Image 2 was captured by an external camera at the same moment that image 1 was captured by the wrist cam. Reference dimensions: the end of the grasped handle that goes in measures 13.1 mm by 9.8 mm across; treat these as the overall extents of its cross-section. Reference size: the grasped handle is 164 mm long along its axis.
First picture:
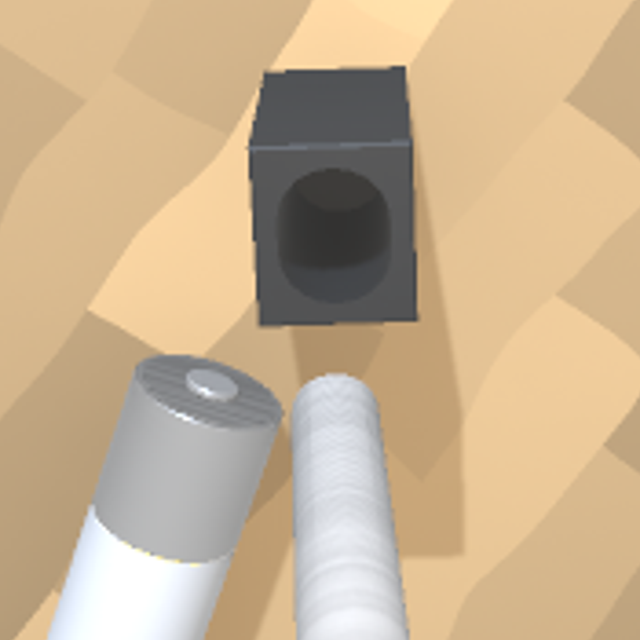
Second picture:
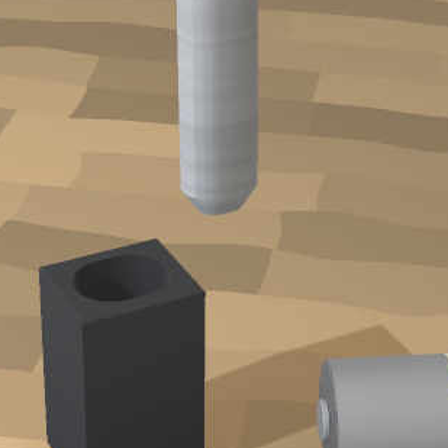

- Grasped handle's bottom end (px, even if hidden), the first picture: [334, 413]
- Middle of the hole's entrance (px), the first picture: [334, 236]
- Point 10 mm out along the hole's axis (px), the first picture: [332, 266]
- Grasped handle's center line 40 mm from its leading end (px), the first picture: [348, 593]
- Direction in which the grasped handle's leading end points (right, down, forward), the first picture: [-0.07, -0.31, 0.95]
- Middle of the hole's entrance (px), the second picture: [121, 277]
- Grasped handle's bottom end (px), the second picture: [219, 205]
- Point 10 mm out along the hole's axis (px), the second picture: [120, 226]
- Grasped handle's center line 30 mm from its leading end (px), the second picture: [217, 38]
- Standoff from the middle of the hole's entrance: 0.96 cm
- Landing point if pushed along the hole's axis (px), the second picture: [218, 255]
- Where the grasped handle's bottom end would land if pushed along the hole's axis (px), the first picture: [335, 379]
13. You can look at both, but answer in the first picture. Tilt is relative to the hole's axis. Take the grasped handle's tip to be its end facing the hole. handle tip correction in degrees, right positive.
3
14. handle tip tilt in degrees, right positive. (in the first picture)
-3
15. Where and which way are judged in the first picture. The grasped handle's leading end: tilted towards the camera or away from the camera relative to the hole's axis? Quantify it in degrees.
0°
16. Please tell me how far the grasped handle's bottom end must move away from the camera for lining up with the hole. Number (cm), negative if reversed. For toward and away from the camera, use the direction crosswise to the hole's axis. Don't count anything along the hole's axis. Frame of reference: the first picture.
-1.79
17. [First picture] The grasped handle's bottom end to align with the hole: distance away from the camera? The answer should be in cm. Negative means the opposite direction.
-1.79
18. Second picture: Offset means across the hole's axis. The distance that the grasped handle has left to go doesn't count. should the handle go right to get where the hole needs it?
no
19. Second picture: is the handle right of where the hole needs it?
yes
